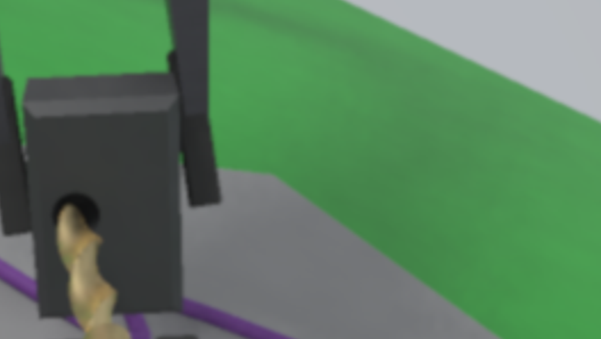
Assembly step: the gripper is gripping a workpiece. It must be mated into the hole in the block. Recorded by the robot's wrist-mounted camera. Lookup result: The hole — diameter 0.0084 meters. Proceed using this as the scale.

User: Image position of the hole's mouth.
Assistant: (76, 215)

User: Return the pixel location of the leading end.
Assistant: (74, 222)

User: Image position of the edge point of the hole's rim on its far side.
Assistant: (75, 237)

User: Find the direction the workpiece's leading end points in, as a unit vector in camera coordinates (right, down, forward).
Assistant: [-0.15, -0.47, 0.87]

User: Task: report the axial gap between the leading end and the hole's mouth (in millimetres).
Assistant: 4.0 mm

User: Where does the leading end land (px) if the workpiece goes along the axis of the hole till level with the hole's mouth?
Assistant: (74, 214)

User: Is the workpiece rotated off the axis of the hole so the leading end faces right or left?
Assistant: Left

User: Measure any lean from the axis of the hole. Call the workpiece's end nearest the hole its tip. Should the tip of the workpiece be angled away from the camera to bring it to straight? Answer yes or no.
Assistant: yes

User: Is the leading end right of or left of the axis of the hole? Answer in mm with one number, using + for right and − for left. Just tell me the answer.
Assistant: -0.2

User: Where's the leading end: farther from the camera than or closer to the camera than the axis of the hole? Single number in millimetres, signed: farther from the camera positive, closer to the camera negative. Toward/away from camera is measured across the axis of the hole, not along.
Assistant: -0.2

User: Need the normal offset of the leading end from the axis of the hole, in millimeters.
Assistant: 0.2 mm
